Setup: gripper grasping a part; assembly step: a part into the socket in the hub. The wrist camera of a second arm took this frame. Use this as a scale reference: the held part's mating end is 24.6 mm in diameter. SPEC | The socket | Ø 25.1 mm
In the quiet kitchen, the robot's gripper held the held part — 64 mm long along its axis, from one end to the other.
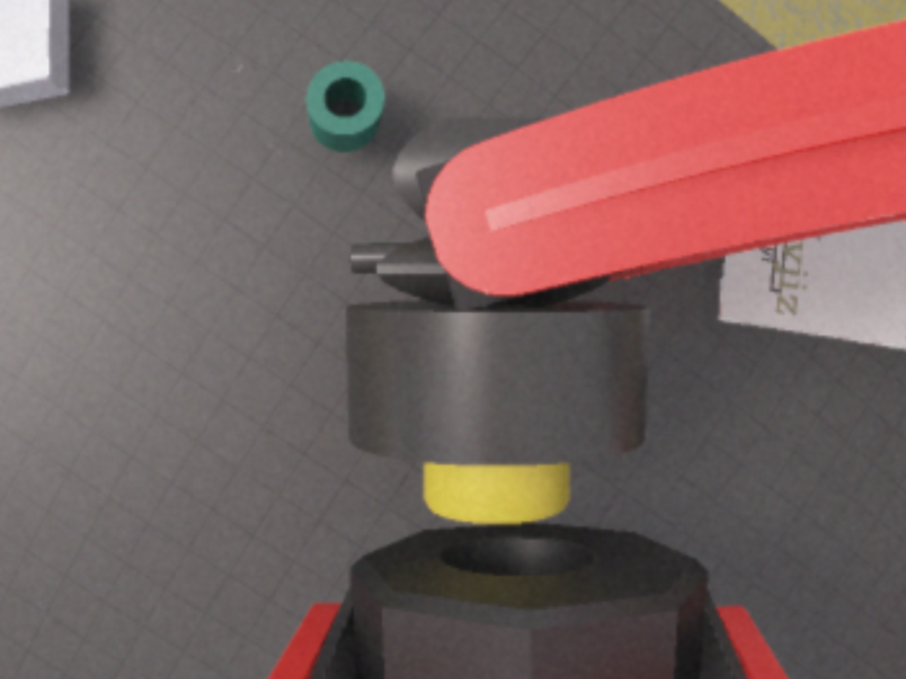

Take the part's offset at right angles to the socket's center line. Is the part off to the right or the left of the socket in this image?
The left
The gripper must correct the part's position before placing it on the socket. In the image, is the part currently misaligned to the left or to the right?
To the left
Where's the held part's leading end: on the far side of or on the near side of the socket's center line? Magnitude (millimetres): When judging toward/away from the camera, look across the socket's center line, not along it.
Far side, 8.8 mm
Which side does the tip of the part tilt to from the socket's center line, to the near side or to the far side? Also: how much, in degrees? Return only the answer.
Far side, 4°
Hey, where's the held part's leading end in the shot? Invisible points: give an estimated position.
(497, 504)
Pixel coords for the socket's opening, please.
(516, 554)
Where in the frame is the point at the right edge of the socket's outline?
(593, 554)
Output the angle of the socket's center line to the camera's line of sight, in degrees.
75°
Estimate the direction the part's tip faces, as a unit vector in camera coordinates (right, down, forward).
[-0.01, 0.97, 0.25]
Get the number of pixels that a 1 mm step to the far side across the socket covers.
1.5
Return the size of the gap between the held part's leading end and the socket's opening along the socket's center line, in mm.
6.6 mm
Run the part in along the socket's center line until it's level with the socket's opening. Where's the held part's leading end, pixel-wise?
(497, 541)
